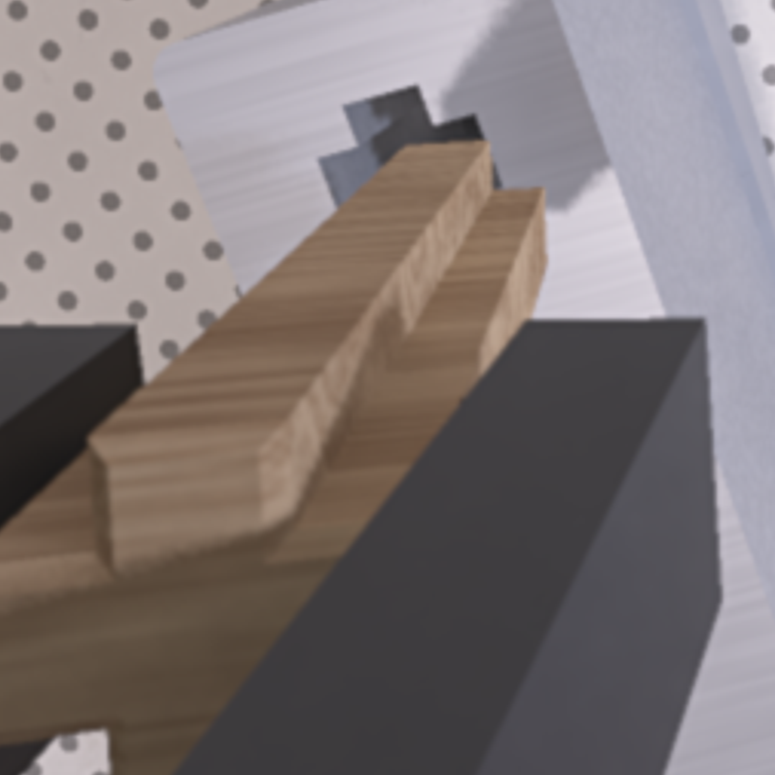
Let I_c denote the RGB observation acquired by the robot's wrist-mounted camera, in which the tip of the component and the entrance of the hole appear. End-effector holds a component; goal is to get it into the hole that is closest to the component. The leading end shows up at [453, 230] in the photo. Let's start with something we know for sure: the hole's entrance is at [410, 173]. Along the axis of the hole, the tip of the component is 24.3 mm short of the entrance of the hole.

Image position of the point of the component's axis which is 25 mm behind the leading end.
[424, 276]
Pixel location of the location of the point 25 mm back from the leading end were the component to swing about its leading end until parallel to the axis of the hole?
[364, 314]
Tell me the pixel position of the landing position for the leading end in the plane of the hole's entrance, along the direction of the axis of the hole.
[520, 167]
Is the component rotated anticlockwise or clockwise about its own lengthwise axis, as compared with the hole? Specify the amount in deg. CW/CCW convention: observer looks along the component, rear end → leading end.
16° clockwise
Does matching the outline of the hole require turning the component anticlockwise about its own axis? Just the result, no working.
yes
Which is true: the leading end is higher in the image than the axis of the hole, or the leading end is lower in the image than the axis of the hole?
higher
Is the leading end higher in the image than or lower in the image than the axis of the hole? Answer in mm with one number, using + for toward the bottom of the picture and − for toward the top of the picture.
-0.8
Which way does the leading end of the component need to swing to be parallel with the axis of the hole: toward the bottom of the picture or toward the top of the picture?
up
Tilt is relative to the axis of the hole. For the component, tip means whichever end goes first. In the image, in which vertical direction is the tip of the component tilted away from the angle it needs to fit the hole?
Down
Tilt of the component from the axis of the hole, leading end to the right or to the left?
left
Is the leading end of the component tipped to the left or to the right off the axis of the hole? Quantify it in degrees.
14° left
